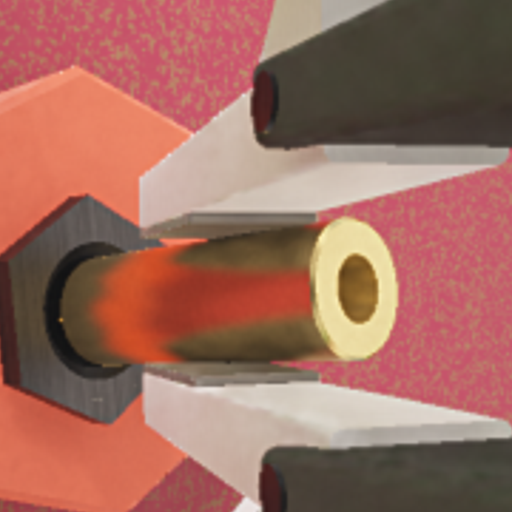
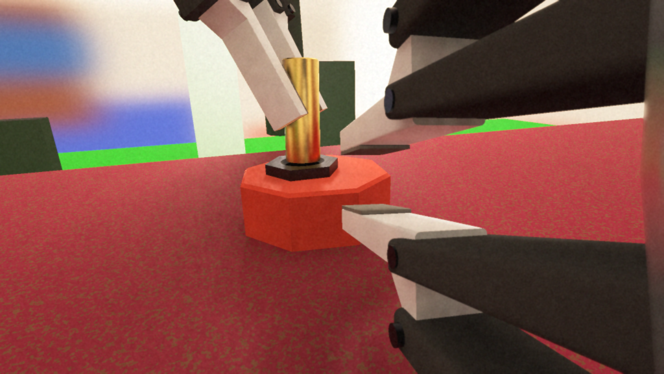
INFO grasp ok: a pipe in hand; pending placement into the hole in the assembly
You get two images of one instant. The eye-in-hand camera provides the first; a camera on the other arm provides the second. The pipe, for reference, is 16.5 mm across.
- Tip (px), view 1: (104, 311)
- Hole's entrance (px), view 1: (100, 311)
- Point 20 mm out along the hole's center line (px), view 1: (192, 310)
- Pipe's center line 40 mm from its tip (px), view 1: (317, 292)
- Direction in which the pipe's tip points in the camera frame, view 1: [-0.64, 0.05, 0.76]
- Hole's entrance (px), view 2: (302, 160)
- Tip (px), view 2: (303, 159)
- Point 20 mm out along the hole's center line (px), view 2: (300, 118)
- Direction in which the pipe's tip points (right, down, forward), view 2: [0.01, 0.97, 0.26]
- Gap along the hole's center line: 0.5 mm
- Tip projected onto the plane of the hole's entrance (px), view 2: (303, 160)
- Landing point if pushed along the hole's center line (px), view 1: (102, 311)
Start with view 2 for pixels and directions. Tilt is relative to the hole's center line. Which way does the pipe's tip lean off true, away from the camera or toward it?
Toward
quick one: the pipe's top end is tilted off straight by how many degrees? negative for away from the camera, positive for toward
-2°
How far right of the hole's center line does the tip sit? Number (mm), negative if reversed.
0.4
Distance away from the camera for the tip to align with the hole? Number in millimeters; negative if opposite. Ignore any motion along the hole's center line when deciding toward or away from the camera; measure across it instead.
0.2
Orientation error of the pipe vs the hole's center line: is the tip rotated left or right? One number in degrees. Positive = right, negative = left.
-1
